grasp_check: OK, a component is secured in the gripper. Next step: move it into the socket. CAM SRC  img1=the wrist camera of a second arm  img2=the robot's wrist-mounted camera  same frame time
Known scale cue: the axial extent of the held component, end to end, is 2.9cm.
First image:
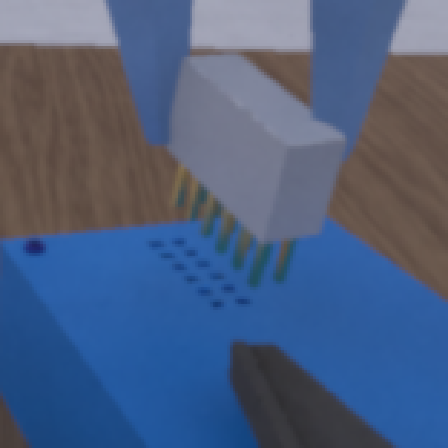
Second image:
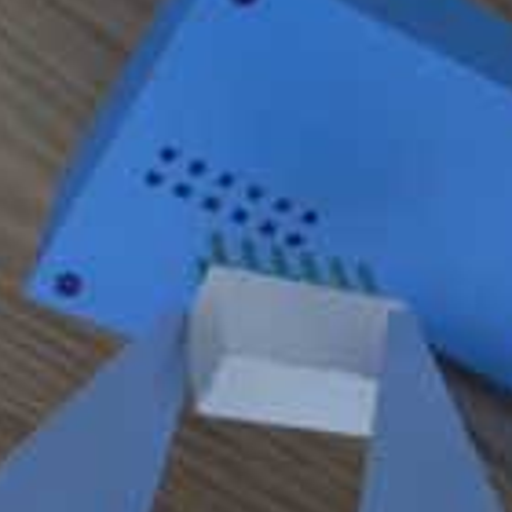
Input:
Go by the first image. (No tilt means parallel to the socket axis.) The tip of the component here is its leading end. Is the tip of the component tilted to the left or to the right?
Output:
The tip is tilted to the left.
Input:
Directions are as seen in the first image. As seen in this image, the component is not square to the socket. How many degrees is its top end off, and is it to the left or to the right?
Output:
6 degrees, to the right
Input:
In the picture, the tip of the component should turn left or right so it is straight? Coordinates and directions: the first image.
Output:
right
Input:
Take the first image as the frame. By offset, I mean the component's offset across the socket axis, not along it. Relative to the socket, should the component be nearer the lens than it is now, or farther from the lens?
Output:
Farther
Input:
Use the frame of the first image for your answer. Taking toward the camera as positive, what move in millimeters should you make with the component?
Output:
-8.7 mm
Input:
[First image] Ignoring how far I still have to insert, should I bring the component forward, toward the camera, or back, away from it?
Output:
I should bring it back.
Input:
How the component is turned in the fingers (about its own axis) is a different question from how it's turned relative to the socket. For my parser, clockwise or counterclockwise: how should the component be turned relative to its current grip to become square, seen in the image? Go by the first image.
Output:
counterclockwise
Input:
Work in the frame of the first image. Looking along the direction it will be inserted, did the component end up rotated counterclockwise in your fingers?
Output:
No
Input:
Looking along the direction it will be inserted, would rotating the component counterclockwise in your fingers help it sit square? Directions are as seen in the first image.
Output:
Yes
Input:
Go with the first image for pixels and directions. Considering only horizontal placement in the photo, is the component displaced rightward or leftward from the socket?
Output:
It's displaced rightward.
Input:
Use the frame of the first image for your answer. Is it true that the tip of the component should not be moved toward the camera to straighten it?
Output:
No
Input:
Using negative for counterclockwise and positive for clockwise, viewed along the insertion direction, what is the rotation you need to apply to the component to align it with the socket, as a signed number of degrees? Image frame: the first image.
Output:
+6°
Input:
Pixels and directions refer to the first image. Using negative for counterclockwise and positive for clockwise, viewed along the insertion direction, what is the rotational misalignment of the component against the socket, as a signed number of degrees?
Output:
-6°
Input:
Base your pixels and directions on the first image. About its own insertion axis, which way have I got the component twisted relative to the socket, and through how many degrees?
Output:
Counterclockwise, through 6 degrees.
